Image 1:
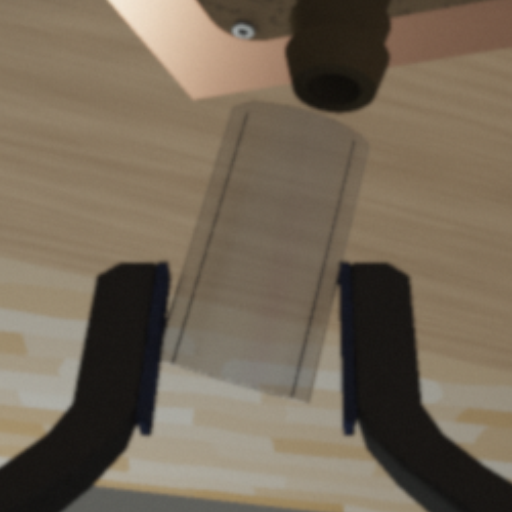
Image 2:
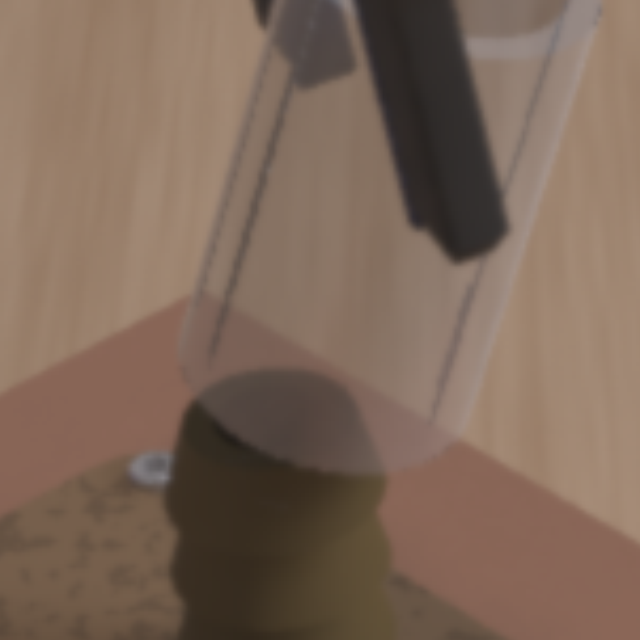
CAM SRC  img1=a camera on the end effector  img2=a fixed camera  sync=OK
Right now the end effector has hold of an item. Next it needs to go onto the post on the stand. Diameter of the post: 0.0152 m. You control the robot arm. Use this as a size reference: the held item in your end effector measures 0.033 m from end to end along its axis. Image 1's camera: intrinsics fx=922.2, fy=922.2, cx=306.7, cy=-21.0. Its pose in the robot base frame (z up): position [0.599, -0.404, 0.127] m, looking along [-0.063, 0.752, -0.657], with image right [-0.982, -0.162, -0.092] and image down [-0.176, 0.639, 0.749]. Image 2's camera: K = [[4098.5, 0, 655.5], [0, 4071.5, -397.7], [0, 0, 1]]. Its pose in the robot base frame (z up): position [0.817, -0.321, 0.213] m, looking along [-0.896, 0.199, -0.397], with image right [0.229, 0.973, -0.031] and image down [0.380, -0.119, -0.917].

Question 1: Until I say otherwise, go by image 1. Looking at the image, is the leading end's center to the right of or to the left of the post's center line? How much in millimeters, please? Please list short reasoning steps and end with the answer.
Leading end at [300, 129], post at [334, 89]
Gap along the axis ≈ 5.1 mm
Pushed straight on, it lands at [303, 98]
Its miss has a component of 29.5 px to the left
Scale that way ≈ 7.1 px/mm
Offset = 29.5 / 7.1 = 4.2 mm
Answer: Left, 4.2 mm

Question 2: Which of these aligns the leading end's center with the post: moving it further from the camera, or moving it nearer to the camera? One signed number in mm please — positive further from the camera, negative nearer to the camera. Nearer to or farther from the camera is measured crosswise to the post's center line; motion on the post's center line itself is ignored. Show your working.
Image 1: leading end at [300, 129], post at [334, 89]
Image 2: leading end at [324, 376], post at [269, 417]
Let g be the gap along the axis, d the offset away from image 1's camera, and s the offset to the right in image 1
s ≈ -4.2 mm
In image 1 it looks 5.9 mm out along the axis: 0.82 g + 0.57 d + 0.01 s = 5.9
In image 2 it looks 3.8 mm across the axis (right is positive): 0.98 d - 0.21 s = 3.8
Solving: g = 5.2 mm, d = 3.0 mm
Answer: -3.0

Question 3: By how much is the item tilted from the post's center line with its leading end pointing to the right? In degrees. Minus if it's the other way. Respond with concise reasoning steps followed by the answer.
Leading end at [300, 129]
30 mm back along its center line: [238, 355]
If it were straight, that would be at [275, 348]
The difference has a component of 37.8 px to the left
At about 8.26 px/mm, that's 37.8 / 8.26 = 4.6 mm
Its tail end leans asin(4.6 / 30) = 9° that way, so its leading end points to the right
Answer: +9

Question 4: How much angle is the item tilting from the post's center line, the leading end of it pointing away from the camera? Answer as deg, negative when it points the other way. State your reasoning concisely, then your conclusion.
If it were straight, the item would be seen about 58° from end-on
It's seen about 74° from end-on
Its tail end leans 74 - 58 = 16° further from the camera, so its leading end points nearer to the camera
Answer: -16
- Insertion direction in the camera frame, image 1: [0.09, -0.75, 0.66]
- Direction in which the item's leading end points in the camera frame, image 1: [0.25, -0.87, 0.42]
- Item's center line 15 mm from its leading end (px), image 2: [379, 196]
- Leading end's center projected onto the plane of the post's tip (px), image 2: [329, 440]
